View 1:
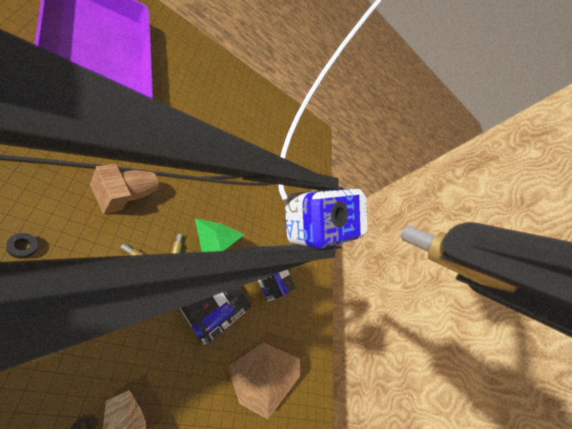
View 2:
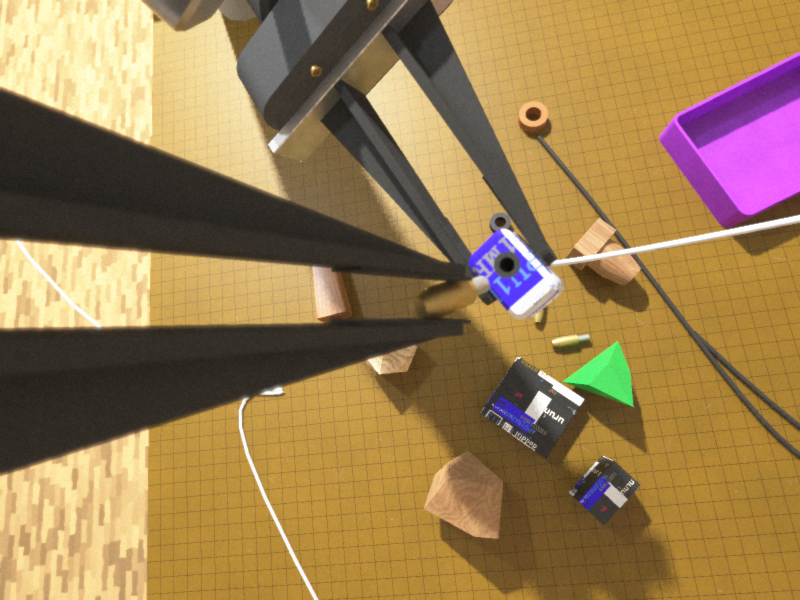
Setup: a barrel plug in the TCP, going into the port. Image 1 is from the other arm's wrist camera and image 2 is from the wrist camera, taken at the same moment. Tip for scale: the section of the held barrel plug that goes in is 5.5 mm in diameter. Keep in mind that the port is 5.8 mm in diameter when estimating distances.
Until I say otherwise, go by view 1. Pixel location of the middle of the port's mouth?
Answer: (339, 214)
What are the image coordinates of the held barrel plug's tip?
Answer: (404, 231)
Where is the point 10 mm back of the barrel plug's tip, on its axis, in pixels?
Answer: (433, 244)
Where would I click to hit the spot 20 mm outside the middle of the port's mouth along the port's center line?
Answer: (387, 216)
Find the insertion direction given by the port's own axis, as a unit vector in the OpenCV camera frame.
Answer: [-0.65, -0.04, 0.76]
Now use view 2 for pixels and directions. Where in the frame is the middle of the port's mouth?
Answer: (506, 264)
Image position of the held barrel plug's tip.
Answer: (483, 283)
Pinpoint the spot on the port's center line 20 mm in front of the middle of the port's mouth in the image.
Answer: (490, 262)
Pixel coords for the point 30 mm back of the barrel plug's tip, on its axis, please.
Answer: (424, 306)
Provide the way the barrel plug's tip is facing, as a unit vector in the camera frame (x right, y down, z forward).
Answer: [0.68, -0.24, 0.69]
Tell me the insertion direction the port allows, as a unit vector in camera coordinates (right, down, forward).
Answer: [0.50, -0.04, 0.87]
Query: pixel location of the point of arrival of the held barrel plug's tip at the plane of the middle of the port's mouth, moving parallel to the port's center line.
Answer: (503, 283)
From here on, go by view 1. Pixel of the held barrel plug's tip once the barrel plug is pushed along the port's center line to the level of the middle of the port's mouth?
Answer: (347, 227)
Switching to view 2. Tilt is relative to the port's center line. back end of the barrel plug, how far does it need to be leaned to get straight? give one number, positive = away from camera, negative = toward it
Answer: -13°
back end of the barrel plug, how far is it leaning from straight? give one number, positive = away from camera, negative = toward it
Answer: +13°
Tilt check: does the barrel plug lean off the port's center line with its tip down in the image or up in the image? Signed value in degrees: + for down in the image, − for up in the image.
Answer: -13
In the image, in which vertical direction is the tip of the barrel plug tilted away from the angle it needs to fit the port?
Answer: Up
